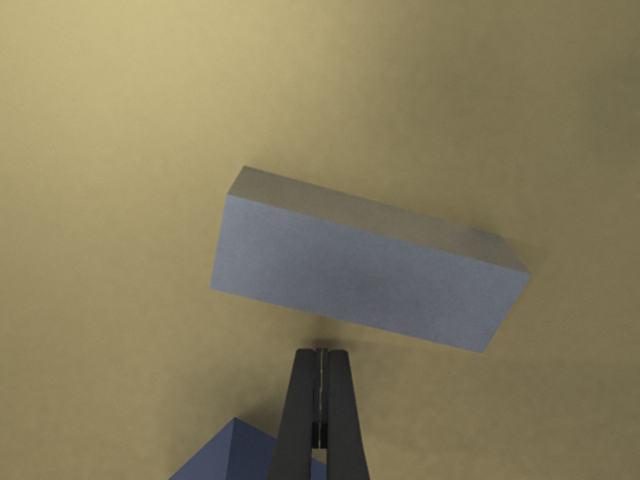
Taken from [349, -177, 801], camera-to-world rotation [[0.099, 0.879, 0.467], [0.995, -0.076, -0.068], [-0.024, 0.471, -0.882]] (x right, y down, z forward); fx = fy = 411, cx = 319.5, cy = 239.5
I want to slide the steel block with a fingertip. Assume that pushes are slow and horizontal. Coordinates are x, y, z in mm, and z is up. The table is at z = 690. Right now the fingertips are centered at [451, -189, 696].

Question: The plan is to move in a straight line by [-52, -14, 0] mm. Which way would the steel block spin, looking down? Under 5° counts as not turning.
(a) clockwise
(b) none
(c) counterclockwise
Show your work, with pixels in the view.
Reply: The push goes from [321, 360] to [254, 229].
In the view, it goes mostly up.
The center of mass is at [364, 260]. Projected to the push's height, it's at [363, 251].
The push's line passes left of the center of mass.
Pushing up, left of the center of mass, turns it clockwise.
Answer: a
